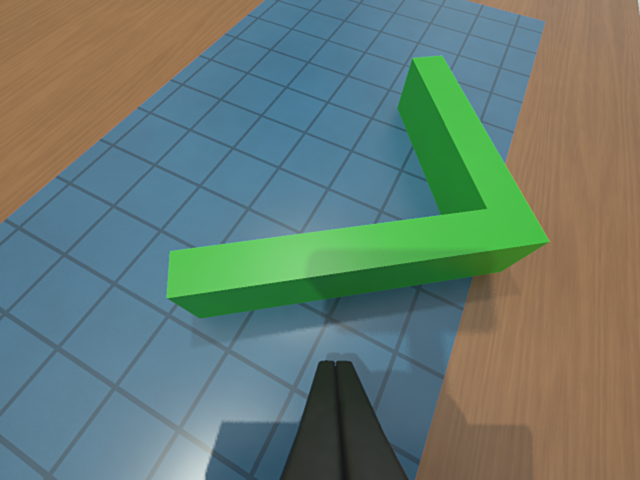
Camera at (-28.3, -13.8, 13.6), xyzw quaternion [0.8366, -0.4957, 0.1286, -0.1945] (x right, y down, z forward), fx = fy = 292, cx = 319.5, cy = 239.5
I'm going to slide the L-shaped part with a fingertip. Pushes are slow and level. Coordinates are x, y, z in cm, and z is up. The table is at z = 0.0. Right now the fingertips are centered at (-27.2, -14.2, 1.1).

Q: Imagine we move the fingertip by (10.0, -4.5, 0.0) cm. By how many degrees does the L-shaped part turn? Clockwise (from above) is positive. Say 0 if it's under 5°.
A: -11

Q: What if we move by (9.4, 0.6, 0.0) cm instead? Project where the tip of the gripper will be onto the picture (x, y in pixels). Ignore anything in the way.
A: (406, 189)

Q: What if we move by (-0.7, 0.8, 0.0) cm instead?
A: (308, 371)

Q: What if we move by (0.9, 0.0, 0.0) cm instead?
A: (345, 343)
